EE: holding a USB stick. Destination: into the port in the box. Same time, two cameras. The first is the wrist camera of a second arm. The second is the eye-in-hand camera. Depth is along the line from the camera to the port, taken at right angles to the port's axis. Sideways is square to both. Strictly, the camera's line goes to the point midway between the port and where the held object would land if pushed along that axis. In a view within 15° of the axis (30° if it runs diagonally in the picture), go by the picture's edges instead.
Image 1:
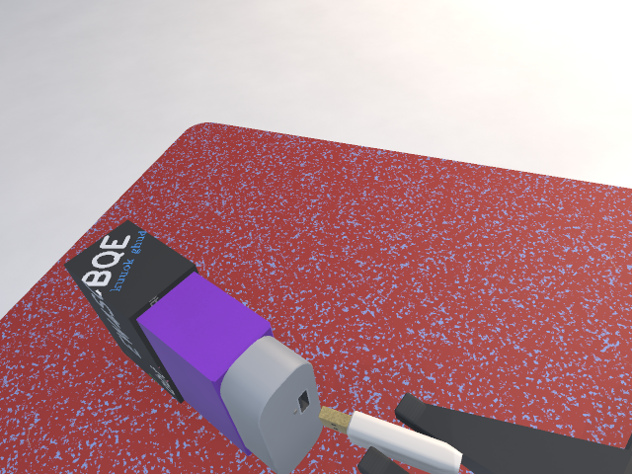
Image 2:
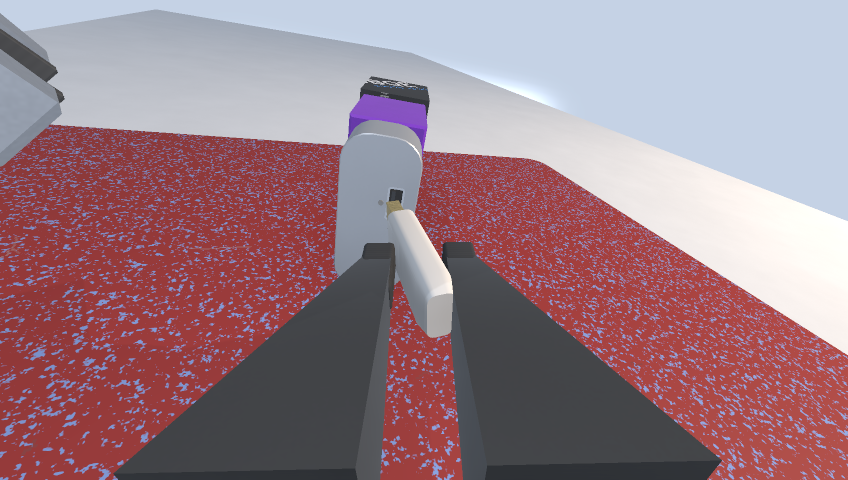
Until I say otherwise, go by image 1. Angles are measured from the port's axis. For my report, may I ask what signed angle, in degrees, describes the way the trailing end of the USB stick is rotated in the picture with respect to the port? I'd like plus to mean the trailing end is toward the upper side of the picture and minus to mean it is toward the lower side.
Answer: +15°

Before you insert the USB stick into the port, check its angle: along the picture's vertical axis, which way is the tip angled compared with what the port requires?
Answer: Down

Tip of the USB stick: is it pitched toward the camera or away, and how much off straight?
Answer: Toward, 3°

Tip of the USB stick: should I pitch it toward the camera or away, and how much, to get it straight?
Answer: Away, 3°

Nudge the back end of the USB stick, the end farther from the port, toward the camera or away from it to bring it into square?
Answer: Toward the camera
